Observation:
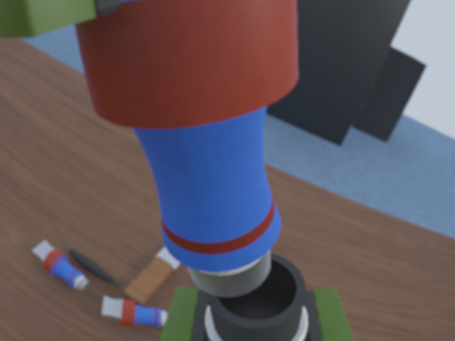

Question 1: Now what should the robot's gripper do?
Swing the held part's rear end 5° right and 2° away from the camera, pivoting on its tip. Move the held part 4.3 mm right and 1.5 mm towards the camera. Then push it straight in.
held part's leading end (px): (229, 265)
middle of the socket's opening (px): (256, 286)
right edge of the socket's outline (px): (296, 283)
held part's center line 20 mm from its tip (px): (209, 172)
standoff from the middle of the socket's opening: 4.5 mm
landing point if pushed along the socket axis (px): (231, 280)
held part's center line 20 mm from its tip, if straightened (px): (223, 168)
